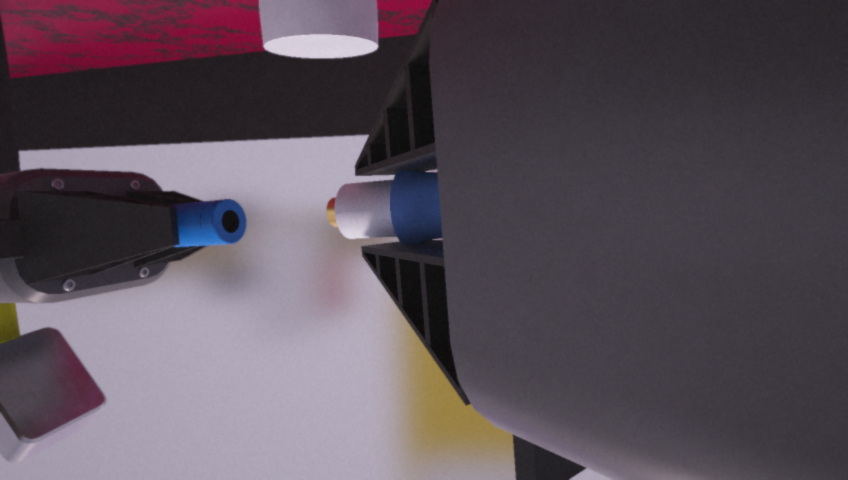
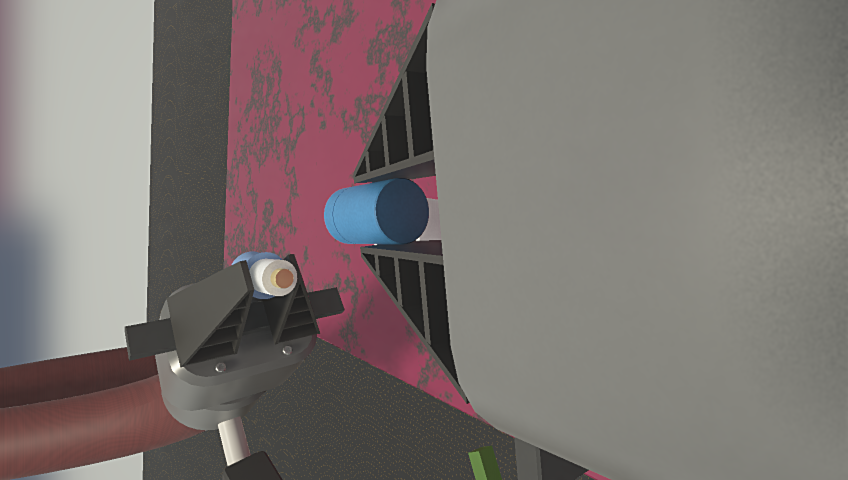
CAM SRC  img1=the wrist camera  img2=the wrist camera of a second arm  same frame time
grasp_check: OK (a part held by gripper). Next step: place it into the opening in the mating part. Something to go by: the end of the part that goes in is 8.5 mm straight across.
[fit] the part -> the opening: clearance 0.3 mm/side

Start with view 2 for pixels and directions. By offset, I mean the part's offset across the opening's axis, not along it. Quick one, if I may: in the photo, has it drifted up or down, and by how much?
Down, 23.6 mm
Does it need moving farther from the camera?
No.
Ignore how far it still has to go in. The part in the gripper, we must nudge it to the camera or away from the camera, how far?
To the camera, 4.4 mm.
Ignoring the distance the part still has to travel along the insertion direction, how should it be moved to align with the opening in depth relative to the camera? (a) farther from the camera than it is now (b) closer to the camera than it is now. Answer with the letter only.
b
